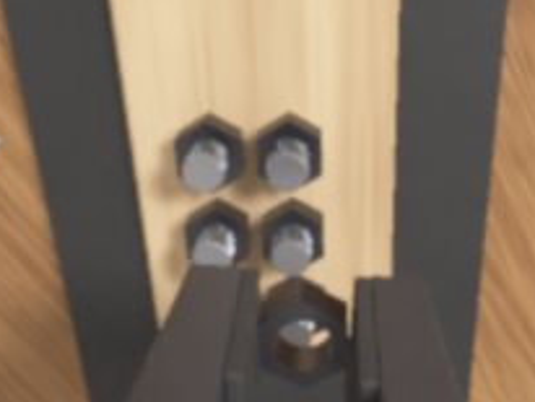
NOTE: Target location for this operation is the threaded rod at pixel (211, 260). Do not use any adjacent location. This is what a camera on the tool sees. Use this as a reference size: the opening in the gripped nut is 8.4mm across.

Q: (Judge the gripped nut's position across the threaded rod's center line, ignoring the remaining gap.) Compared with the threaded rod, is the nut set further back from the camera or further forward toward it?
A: Further forward
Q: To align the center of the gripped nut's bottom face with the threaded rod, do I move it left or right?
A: Left
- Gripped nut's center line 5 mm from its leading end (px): (303, 340)
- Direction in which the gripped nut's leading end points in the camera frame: [-0.01, -0.55, 0.83]
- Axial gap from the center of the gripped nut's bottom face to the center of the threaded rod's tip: 41.3 mm
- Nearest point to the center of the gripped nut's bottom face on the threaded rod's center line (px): (178, 378)
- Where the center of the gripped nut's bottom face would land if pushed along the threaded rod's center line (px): (311, 212)
